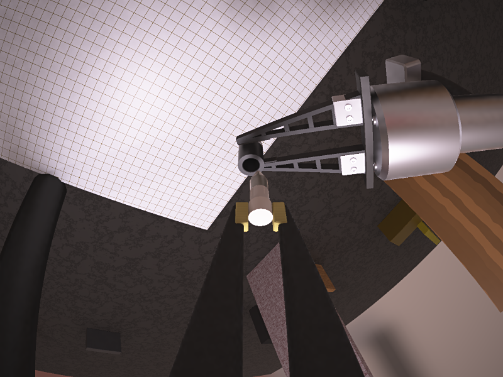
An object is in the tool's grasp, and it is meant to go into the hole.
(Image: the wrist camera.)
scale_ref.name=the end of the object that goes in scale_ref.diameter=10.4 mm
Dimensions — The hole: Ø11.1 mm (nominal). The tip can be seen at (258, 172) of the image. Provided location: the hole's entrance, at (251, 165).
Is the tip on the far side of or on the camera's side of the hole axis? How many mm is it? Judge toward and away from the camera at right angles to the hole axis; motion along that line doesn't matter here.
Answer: Camera's side, 2.5 mm

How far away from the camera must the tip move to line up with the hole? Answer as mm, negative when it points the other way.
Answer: 2.5

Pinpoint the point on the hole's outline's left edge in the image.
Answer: (242, 165)

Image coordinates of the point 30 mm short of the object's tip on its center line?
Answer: (260, 206)

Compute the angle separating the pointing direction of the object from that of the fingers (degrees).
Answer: 0.0 degrees

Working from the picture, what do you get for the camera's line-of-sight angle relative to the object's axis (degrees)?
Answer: 37.0 degrees

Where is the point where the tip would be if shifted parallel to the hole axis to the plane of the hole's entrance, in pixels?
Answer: (257, 162)

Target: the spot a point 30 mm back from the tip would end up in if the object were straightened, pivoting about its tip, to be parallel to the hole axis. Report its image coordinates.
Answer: (259, 206)

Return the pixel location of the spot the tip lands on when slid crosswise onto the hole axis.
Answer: (251, 175)

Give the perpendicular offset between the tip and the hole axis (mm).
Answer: 5.1 mm
